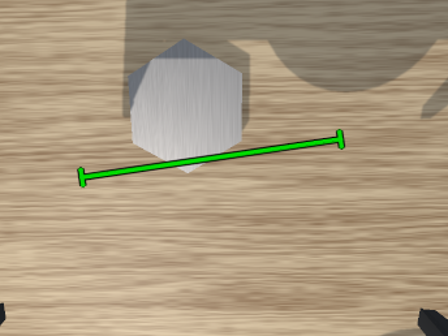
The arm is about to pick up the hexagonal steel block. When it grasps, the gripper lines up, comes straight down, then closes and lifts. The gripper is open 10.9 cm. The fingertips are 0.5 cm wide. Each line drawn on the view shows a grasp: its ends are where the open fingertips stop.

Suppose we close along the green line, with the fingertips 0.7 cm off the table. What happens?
A finger catches its edge, and pushes it aside.
